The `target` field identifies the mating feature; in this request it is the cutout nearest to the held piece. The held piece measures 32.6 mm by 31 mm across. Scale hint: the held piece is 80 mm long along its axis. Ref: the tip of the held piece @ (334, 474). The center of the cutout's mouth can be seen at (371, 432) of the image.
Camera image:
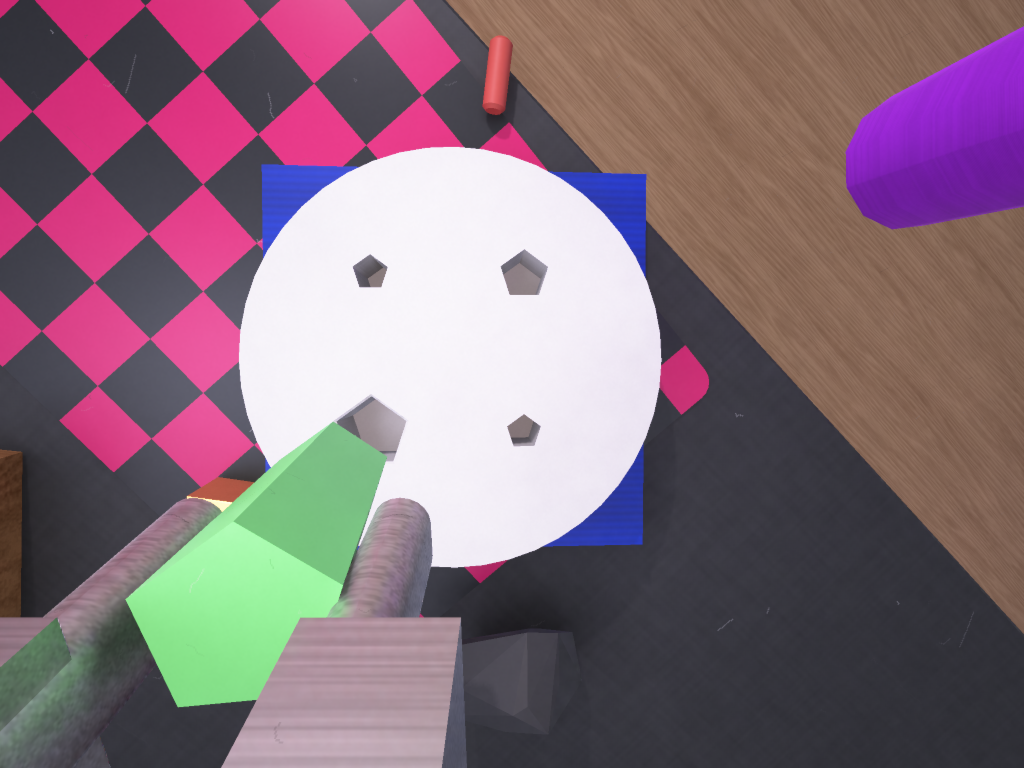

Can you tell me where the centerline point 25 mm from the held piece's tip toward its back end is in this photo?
(316, 502)

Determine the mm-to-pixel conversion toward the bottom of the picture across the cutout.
2.1

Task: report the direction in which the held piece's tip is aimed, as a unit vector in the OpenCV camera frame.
[-0.15, -0.13, 0.98]

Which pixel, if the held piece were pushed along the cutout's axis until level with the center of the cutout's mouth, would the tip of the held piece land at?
(385, 437)

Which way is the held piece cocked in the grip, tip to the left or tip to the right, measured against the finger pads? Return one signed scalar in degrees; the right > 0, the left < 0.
-9

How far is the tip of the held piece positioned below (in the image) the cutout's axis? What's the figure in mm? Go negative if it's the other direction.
2.5

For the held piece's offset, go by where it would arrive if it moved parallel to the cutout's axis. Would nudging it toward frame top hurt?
No

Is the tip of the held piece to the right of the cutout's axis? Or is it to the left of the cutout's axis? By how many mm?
6.9 mm right

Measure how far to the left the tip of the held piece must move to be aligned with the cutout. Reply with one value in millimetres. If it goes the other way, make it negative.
6.9

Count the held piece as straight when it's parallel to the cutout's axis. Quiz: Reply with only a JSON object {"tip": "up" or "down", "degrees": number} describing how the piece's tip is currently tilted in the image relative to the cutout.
{"tip": "up", "degrees": 6}

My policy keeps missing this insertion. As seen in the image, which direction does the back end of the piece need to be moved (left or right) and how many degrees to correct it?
Left, 5 degrees
